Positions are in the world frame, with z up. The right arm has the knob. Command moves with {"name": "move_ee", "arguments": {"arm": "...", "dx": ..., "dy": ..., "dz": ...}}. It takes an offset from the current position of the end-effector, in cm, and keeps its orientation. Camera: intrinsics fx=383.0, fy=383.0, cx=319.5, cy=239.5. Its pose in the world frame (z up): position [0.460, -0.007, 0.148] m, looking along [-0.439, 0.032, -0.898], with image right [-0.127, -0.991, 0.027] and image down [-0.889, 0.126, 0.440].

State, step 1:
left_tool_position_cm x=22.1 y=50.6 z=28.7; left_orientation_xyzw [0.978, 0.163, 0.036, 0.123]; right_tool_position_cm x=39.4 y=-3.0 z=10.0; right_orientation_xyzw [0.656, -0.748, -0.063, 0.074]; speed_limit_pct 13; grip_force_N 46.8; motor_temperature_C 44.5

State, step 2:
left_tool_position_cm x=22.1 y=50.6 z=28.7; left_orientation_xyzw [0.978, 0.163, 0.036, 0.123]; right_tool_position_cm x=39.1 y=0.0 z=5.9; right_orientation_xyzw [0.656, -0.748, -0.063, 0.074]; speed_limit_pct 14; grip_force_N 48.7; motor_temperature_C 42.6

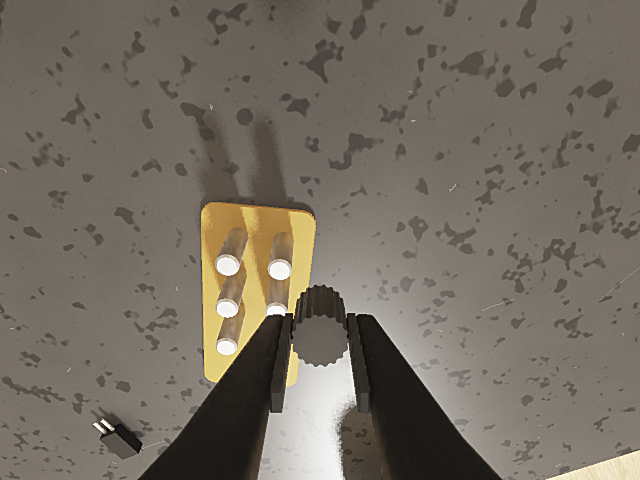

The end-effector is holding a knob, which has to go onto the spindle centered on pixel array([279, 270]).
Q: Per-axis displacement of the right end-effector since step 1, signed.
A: x=-0.3 y=3.0 z=-4.1
